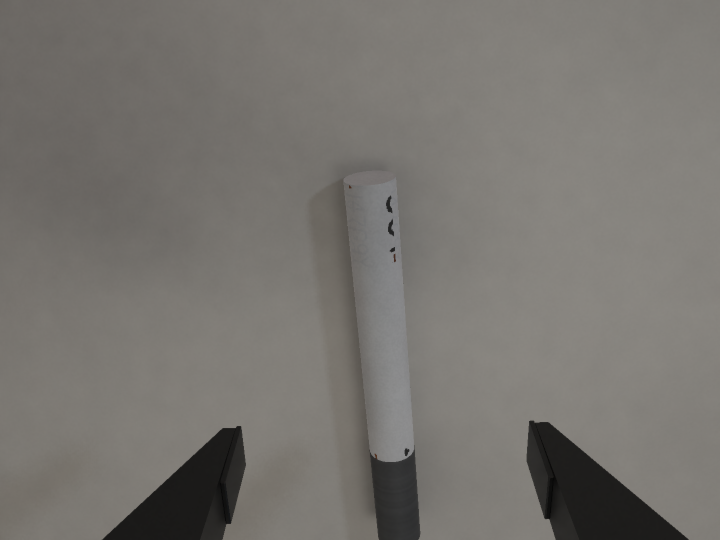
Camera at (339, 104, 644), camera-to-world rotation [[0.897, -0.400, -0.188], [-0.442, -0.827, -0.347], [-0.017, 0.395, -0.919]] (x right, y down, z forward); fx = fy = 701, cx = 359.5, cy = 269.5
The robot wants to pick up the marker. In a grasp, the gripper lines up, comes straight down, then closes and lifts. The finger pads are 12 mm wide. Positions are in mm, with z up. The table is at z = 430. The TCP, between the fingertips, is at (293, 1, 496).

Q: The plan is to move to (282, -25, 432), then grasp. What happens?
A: It's held firmly, and lifts cleanly.

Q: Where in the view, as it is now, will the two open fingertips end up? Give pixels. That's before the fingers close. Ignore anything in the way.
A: (284, 399) and (488, 395)

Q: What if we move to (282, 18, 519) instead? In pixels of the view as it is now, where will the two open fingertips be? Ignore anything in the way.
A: (145, 470) and (473, 465)
